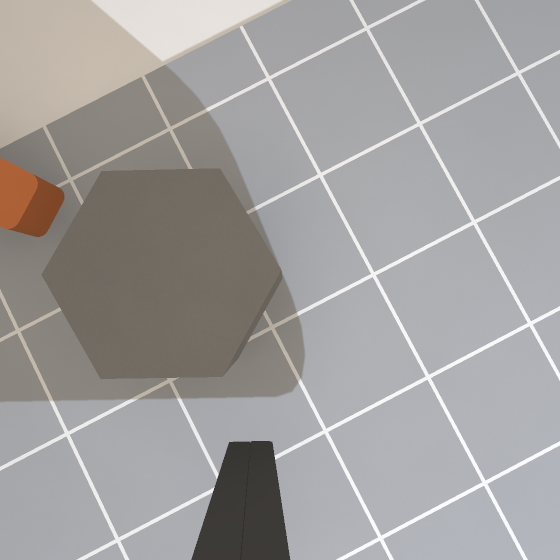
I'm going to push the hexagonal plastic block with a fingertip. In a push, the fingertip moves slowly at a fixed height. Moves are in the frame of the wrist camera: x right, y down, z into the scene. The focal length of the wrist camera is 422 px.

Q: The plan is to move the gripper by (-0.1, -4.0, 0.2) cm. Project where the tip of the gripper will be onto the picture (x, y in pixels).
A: (247, 319)

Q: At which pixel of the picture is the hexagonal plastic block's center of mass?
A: (178, 276)

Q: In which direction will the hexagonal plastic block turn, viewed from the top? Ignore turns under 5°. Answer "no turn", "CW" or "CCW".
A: CCW
